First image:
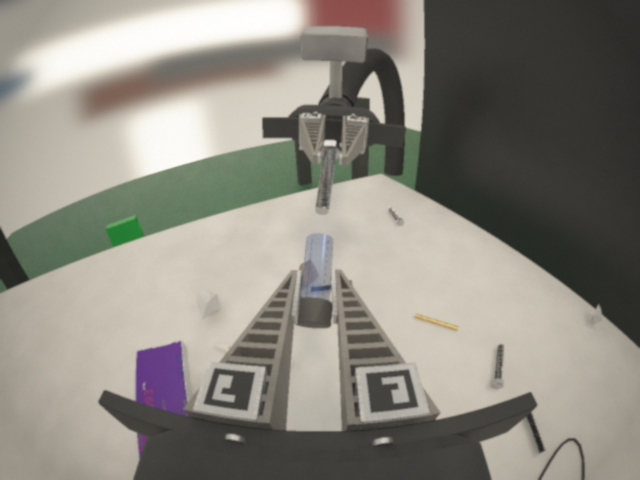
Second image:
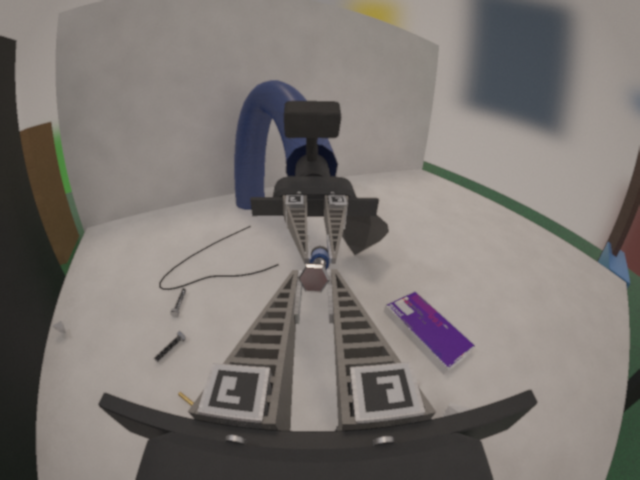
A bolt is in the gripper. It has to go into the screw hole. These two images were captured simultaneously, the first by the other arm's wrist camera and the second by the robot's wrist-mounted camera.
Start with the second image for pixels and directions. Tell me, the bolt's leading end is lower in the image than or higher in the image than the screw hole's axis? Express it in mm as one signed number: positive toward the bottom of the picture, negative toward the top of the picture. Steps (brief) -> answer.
Tip at (319, 263), screw hole at (319, 263)
Gap along the axis ≈ 16.1 mm
Pushed straight in, it lands at (319, 260)
Its miss has a component of 2.9 px toward the top of the picture
Scale that way ≈ 1.42 px/mm
Offset = 2.9 / 1.42 = 2.0 mm
So: -2.0
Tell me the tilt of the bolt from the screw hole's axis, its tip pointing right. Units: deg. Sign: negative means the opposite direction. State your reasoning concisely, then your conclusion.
Tip at (319, 263)
50 mm back along its center line: (313, 279)
If it were straight, that would be at (318, 280)
The difference has a component of 4.4 px left
At about 2.24 px/mm, that's 4.4 / 2.24 = 2.0 mm
Its rear end leans asin(2.0 / 50) = 2° that way, so its tip points right
So: 2
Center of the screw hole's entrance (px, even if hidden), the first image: (320, 239)
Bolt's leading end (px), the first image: (321, 211)
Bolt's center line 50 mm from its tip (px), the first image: (330, 147)
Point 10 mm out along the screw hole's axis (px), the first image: (321, 223)
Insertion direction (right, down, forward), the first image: [-0.07, 0.88, -0.47]
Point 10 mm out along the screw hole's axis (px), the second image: (319, 265)
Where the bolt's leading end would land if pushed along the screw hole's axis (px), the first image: (319, 237)
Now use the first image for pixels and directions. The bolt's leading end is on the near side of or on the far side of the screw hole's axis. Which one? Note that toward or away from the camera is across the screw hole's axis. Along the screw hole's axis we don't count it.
Near side
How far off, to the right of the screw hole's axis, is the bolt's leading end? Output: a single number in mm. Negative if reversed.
-0.4
